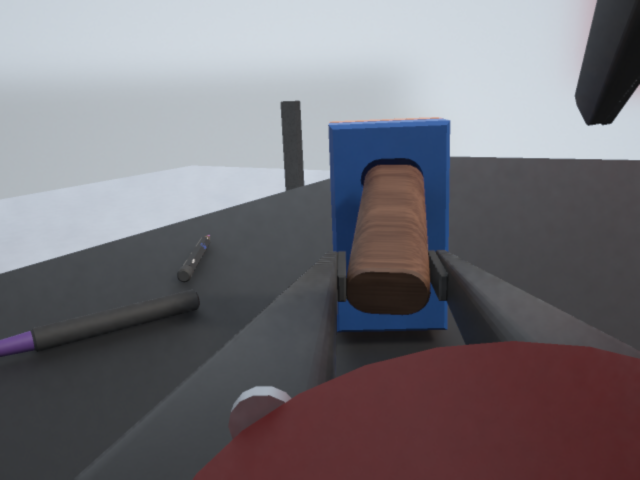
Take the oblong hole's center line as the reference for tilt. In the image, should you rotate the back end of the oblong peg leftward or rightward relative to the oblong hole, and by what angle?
Rightward, 5.9°
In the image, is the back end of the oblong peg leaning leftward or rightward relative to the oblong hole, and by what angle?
Leftward, 5.9°
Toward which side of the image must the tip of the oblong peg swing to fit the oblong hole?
Left
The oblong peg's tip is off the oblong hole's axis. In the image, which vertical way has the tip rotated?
Up
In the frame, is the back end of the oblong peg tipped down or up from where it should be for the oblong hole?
down
